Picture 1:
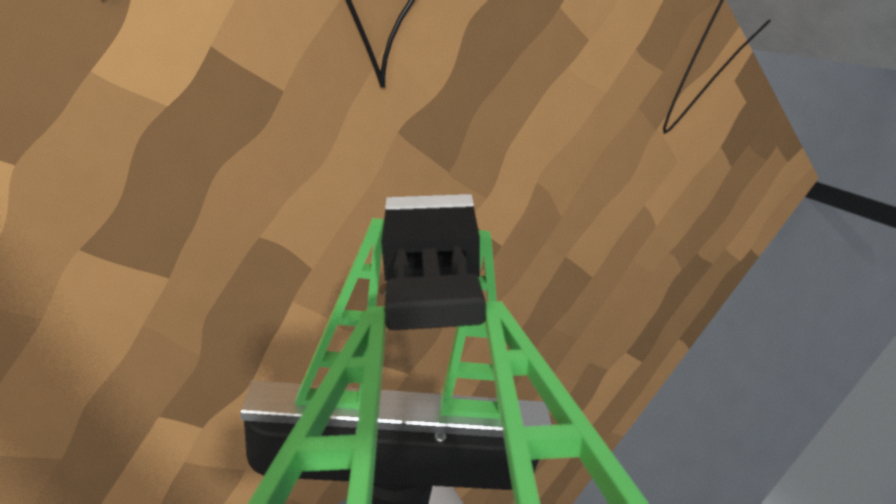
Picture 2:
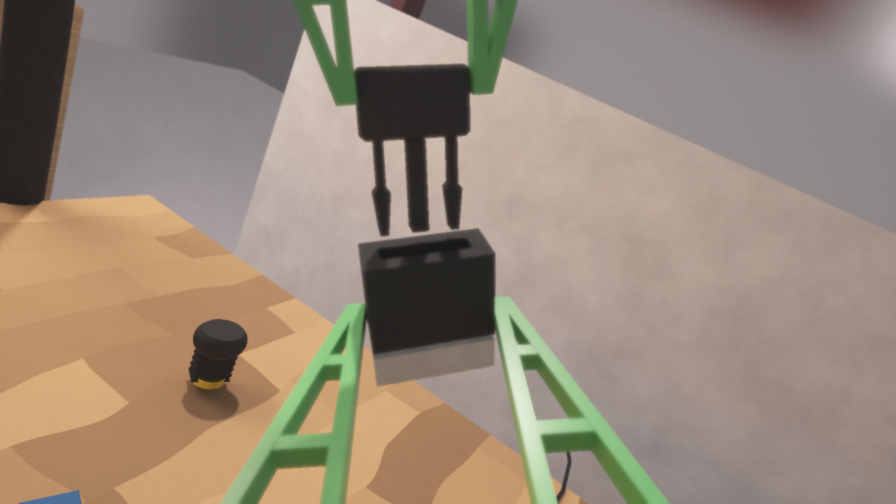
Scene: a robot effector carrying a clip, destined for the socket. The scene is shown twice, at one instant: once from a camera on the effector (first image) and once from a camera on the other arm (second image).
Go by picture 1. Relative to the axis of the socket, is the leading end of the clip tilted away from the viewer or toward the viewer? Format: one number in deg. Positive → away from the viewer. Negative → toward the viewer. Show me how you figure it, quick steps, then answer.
Leading end at (429, 255)
30 mm back along its center line: (434, 300)
If it were straight, that would be at (431, 311)
The difference has a component of 11.1 px toward the viewer
At about 3.06 px/mm, that's 11.1 / 3.06 = 3.6 mm
Its back end leans asin(3.6 / 30) = 7° that way, so its leading end points away from the viewer
Answer: +7

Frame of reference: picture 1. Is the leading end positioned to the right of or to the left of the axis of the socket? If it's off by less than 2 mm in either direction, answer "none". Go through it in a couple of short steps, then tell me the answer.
Leading end at (429, 255), socket at (431, 259)
Gap along the axis ≈ 3.4 mm
Pushed straight in, it lands at (429, 249)
Its miss has a component of 2.0 px to the left
Scale that way ≈ 3.1 px/mm
Offset = 2.0 / 3.1 = 0.6 mm
Answer: none

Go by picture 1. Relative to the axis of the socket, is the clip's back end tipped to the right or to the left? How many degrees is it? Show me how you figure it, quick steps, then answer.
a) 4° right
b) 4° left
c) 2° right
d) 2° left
Leading end at (429, 255)
30 mm back along its center line: (434, 300)
If it were straight, that would be at (431, 311)
The difference has a component of 3.6 px to the right
At about 3.75 px/mm, that's 3.6 / 3.75 = 1.0 mm
Its back end leans asin(1.0 / 30) = 2° that way, so its leading end points to the left
Answer: c

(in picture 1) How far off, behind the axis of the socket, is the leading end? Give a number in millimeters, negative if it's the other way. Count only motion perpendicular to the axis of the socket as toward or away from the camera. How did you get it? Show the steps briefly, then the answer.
Picture 1: leading end at (429, 255), socket at (431, 259)
Picture 2: leading end at (419, 229), socket at (424, 248)
Let g be the gap along the axis, d the offset away from picture 1's camera, and s the offset to the right in picture 1
s ≈ -0.7 mm
In picture 1 it looks -1.4 mm out along the axis: 0.51 g + 0.86 d = -1.4
In picture 2 it looks 4.7 mm out along the axis: 0.89 g - 0.45 d + 0.07 s = 4.7
Solving: g = 3.5 mm, d = -3.7 mm
Answer: -3.7
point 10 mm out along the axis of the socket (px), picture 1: (432, 276)
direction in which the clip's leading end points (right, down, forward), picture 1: [-0.07, -0.39, 0.92]
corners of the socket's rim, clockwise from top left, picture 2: (377, 248), (466, 237), (473, 247), (380, 260)
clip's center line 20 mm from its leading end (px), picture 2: (415, 148)
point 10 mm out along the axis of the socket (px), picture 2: (422, 210)
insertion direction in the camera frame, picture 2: [0.03, 0.89, 0.46]
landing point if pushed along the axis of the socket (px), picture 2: (419, 242)

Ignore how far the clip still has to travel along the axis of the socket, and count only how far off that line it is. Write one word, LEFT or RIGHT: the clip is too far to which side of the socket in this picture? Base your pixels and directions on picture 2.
LEFT

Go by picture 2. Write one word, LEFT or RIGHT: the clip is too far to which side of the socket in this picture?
LEFT

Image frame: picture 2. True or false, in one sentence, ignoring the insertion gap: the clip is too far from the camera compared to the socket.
True, it is too far from the camera.
